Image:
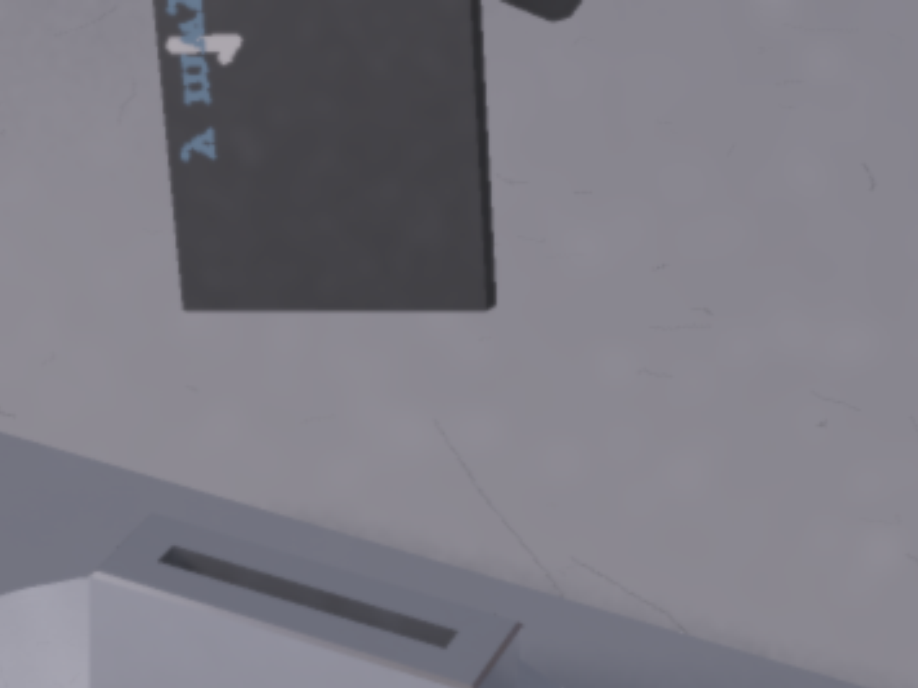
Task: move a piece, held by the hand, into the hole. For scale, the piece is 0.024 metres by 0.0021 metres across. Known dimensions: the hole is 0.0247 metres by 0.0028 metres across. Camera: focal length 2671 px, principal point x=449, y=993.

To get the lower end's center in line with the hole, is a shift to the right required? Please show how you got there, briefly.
Lower end at x=337, y=310, hole at x=306, y=596
Gap along the axis ≈ 24.5 mm
Pushed straight in, it lands at x=317, y=595
Its miss has a component of 11.0 px to the right
Scale that way ≈ 12.77 px/mm
Offset = 11.0 / 12.77 = 0.9 mm
Answer: no

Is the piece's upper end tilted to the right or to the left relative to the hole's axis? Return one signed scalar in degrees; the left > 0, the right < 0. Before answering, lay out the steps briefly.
Lower end at x=337, y=310
20 mm back along its center line: x=315, y=16
If it were straight, that would be at x=355, y=39
The difference has a component of 41.8 px to the left
At about 14.63 px/mm, that's 41.8 / 14.63 = 2.9 mm
Its upper end leans asin(2.9 / 20) = 8° that way, so its lower end points to the right
Answer: 8

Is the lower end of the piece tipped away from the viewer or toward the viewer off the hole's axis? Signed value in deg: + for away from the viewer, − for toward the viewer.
-19
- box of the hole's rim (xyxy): [157, 545, 458, 649]
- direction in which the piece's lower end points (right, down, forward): [0.06, 0.92, 0.39]
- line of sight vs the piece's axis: 82°
